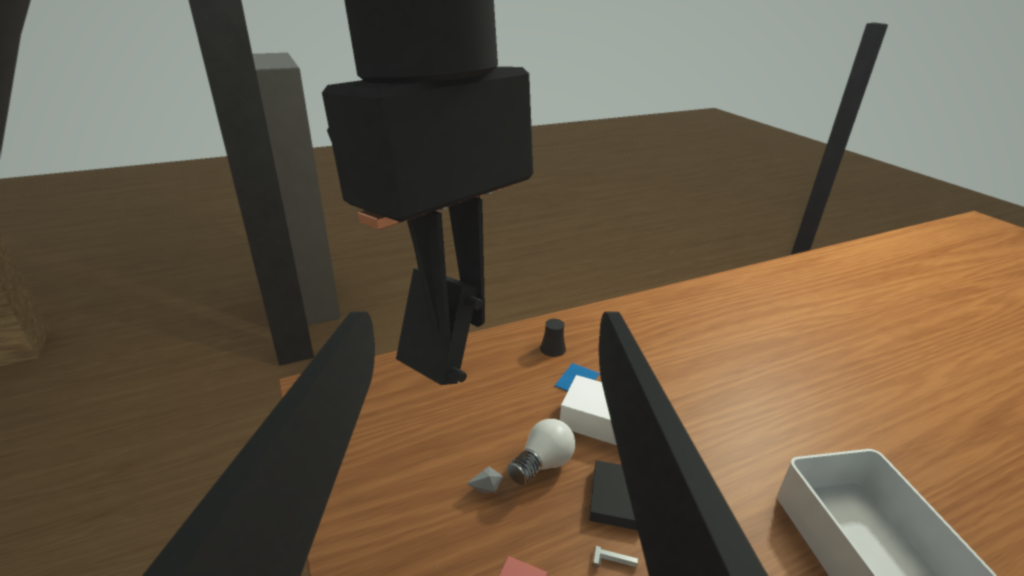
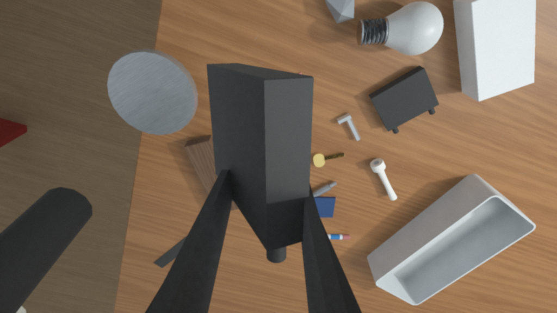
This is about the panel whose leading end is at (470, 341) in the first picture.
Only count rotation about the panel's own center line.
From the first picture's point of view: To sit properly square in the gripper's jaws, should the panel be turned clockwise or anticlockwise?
Anticlockwise
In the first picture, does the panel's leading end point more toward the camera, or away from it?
Toward
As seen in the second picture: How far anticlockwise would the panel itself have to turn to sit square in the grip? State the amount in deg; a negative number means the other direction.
-25
